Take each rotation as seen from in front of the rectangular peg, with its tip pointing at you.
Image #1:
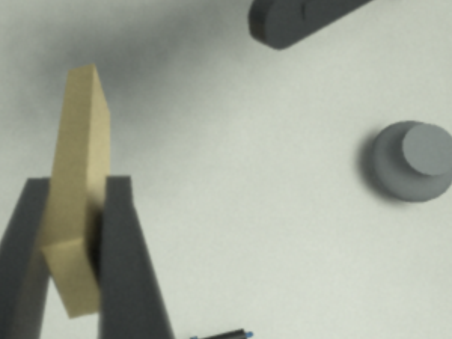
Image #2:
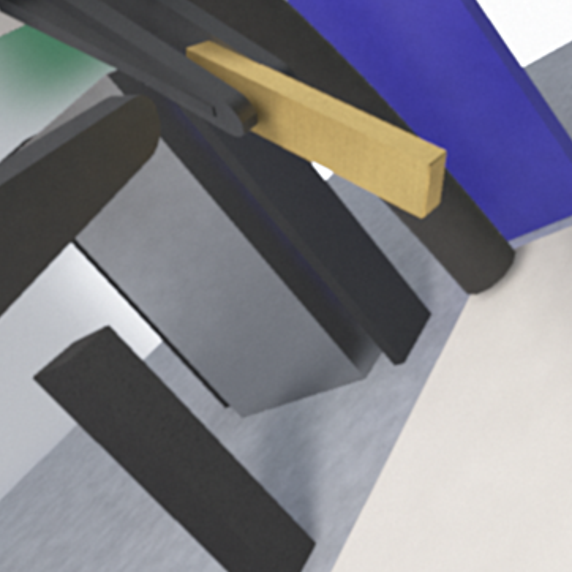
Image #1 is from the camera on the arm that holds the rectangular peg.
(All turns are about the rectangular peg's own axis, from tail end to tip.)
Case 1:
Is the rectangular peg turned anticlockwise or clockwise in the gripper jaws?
clockwise
